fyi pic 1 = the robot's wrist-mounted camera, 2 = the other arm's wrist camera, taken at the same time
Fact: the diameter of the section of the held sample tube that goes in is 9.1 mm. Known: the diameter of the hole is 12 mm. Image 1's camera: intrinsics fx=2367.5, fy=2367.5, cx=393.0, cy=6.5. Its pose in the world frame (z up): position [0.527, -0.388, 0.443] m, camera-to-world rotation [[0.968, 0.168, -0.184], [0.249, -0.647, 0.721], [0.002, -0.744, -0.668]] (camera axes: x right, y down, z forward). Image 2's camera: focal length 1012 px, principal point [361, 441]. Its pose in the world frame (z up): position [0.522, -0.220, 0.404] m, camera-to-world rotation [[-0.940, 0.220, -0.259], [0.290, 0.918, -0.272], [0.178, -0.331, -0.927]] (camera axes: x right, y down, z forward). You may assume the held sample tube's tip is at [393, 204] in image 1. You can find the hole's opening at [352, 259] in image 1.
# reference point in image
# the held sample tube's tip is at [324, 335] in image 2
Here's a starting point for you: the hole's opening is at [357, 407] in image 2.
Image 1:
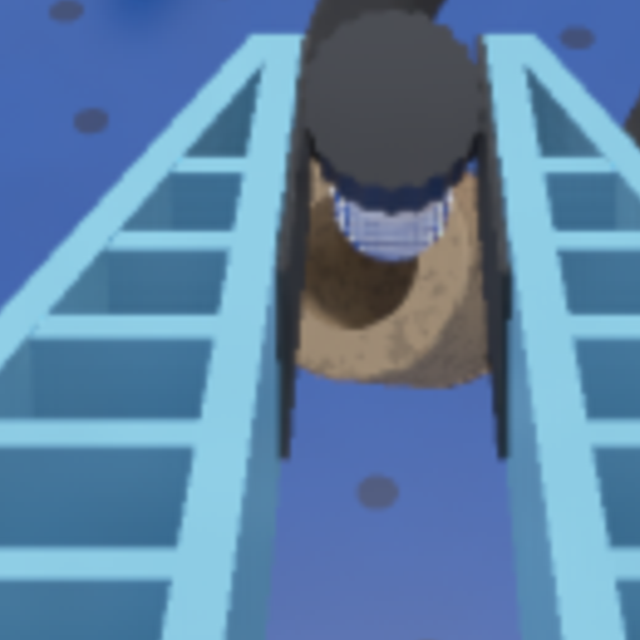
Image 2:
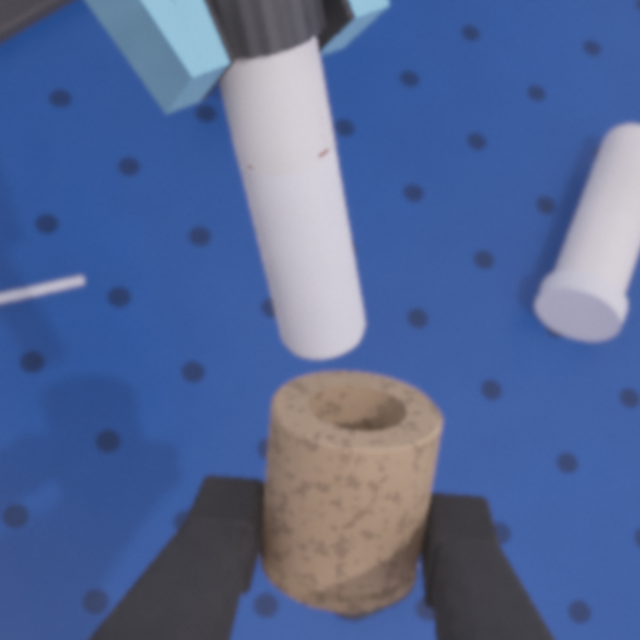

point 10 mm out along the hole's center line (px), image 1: [310, 249]
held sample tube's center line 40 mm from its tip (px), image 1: [393, 109]
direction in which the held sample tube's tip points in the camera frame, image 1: [0.00, 0.23, 0.97]
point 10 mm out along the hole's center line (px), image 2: [366, 330]
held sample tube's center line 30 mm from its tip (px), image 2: [268, 63]
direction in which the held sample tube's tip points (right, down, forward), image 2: [0.15, 0.75, 0.65]
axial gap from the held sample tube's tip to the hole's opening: 11.7 mm
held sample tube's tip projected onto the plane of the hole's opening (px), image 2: [315, 429]
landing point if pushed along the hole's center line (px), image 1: [437, 218]

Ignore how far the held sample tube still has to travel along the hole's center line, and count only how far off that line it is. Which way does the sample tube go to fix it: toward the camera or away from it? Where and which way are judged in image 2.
Away from the camera, 6.9 mm.

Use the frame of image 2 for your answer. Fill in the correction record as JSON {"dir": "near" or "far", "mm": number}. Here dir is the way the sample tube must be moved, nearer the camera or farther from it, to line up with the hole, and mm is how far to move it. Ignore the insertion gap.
{"dir": "far", "mm": 6.9}

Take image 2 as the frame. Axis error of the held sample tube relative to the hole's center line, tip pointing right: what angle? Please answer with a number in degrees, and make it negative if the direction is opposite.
+14

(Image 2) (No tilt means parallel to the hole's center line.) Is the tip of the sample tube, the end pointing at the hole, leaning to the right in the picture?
Yes

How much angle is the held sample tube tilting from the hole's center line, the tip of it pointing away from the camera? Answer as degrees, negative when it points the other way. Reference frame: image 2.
+13

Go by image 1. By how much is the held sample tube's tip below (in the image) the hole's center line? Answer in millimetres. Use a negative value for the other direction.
-5.2
